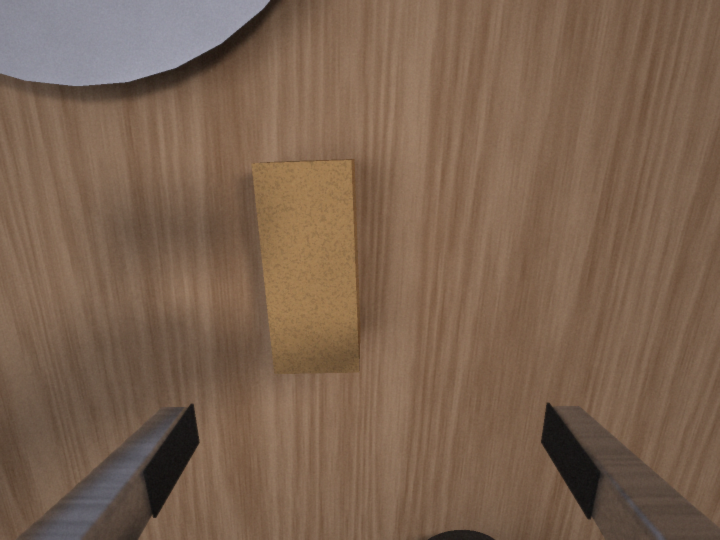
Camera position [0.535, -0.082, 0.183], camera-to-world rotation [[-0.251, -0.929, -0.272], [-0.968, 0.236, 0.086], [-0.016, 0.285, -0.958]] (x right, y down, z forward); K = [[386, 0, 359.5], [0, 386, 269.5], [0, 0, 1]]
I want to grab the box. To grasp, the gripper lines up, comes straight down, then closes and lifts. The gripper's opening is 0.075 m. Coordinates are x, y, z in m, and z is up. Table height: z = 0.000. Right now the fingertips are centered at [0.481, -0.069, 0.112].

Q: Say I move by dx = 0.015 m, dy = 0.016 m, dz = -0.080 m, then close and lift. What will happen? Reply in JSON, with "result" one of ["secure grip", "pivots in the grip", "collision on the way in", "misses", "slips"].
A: {"result": "secure grip"}

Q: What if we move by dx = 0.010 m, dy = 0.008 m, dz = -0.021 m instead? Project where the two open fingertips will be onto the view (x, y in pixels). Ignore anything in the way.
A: [188, 345] and [473, 343]

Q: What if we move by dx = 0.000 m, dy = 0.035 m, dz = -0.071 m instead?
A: [190, 322] and [376, 321]

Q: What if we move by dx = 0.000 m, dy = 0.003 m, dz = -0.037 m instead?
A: [239, 345] and [481, 343]

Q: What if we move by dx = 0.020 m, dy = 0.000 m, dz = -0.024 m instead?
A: [206, 299] and [493, 297]

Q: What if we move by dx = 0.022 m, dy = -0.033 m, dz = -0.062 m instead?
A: [337, 233] and [554, 231]

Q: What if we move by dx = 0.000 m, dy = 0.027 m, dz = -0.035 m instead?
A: [163, 365] and [405, 364]
